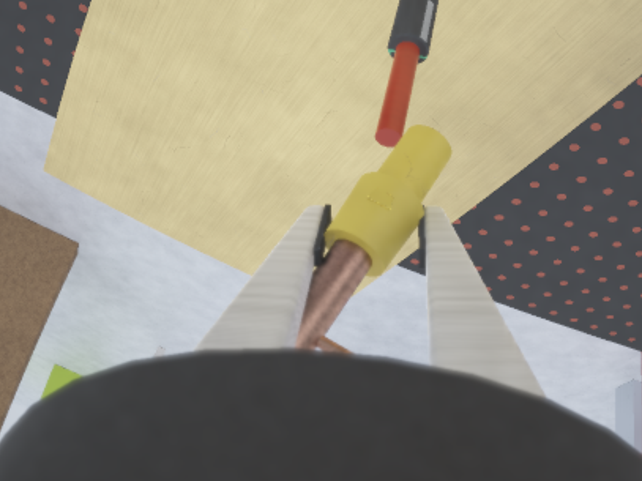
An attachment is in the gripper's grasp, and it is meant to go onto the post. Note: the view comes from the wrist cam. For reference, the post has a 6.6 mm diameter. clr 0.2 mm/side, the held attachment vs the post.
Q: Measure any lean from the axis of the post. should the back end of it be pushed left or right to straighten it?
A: right
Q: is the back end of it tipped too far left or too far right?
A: left
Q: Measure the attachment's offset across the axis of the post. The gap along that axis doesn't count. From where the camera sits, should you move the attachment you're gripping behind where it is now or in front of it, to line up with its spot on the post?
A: Behind
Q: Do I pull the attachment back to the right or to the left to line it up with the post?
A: left
